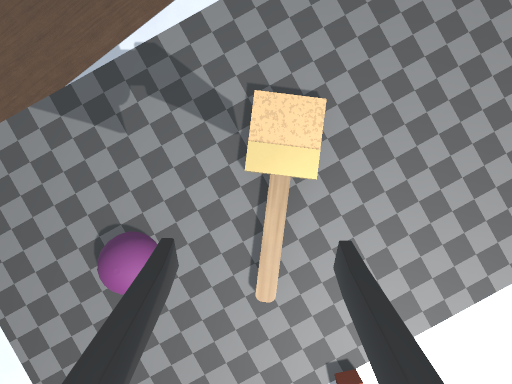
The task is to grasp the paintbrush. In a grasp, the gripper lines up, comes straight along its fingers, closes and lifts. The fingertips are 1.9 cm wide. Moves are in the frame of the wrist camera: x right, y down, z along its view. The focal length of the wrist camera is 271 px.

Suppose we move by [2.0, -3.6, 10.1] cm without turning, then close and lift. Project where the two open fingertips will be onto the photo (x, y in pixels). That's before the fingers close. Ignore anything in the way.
[233, 186] and [325, 188]

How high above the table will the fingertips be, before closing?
1.2 cm

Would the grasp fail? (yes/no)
no

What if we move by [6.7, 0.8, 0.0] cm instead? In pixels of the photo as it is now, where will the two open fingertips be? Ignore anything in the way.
[309, 269] and [468, 271]

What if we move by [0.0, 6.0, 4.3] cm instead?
[194, 328] and [316, 329]
